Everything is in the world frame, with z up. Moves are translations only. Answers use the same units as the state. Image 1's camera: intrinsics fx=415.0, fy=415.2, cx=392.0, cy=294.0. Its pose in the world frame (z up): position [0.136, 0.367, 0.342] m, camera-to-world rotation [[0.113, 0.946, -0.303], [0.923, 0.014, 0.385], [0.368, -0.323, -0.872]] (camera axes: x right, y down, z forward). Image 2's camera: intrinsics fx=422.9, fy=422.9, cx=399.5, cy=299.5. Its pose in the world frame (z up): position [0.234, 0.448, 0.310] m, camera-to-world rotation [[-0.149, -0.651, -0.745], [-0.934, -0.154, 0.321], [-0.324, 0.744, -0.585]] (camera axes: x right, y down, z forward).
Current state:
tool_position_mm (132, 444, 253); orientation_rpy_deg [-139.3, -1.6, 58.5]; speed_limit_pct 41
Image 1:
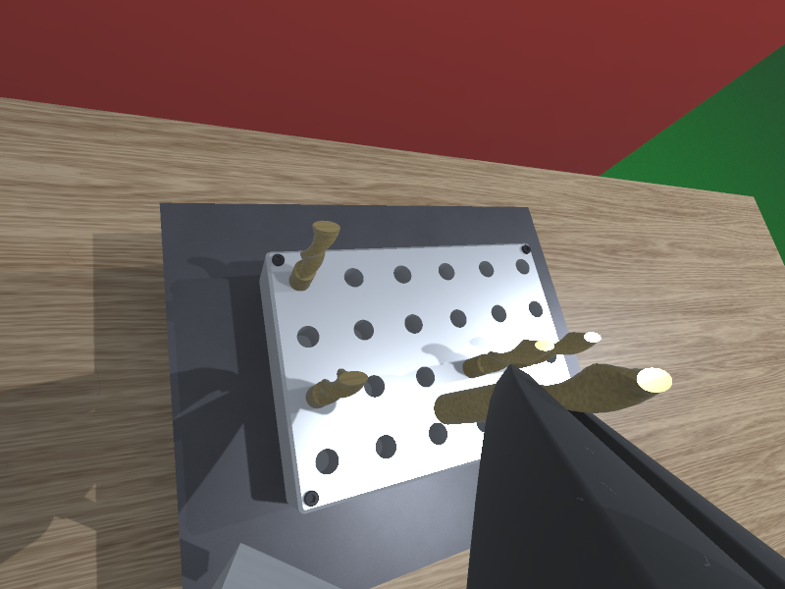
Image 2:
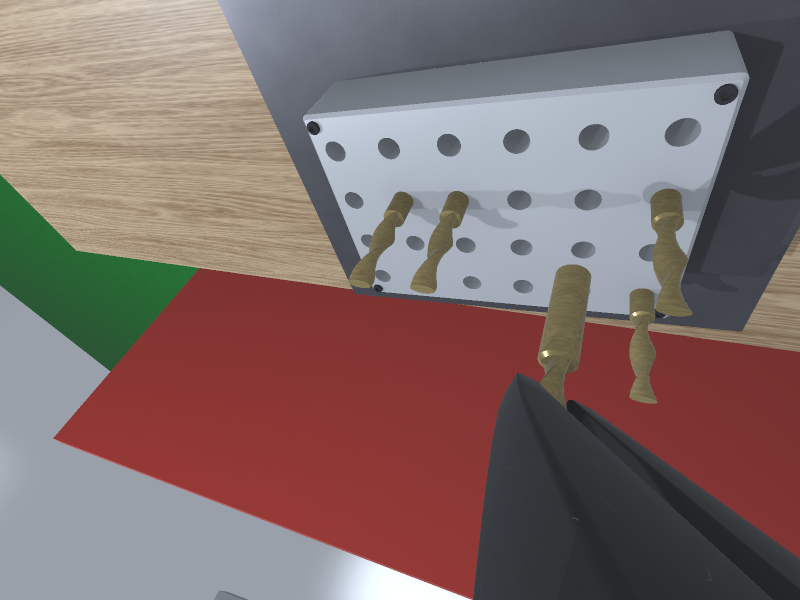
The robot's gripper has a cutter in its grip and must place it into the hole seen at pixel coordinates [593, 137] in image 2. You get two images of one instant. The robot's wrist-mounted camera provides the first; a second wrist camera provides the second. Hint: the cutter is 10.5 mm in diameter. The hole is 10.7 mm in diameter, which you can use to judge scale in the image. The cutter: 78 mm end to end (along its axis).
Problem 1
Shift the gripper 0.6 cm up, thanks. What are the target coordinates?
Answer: (132, 444, 259)
